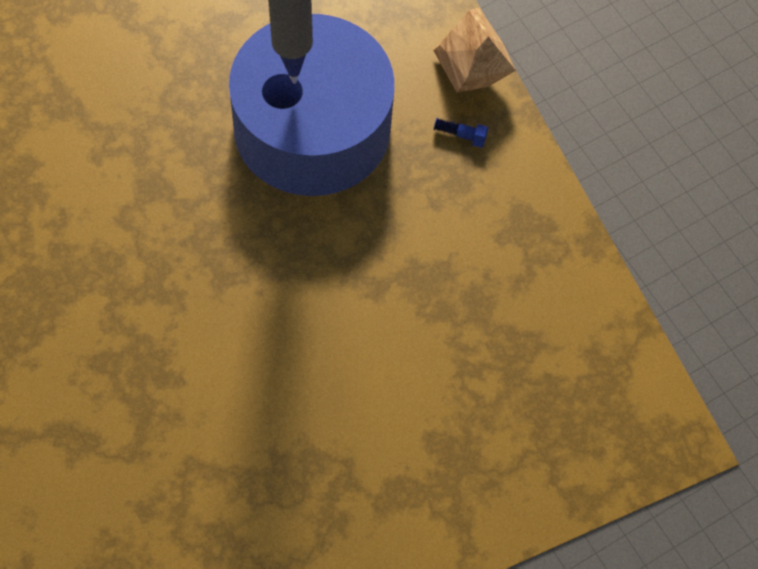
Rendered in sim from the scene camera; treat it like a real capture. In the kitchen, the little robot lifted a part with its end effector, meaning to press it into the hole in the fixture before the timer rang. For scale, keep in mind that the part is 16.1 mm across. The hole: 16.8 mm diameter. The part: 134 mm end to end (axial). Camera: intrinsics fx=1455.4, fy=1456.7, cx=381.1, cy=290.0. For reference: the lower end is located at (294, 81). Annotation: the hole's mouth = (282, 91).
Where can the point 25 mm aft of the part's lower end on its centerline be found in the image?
(292, 46)
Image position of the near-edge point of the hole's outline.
(282, 108)
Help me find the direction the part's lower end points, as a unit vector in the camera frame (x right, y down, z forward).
[-0.02, 0.43, 0.90]
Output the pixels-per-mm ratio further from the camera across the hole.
2.1
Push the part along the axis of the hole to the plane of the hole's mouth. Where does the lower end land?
(294, 91)
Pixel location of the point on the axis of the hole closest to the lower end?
(282, 81)
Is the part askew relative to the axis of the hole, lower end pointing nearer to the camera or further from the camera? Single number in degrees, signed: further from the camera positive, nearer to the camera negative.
-1
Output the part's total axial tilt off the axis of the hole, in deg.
2
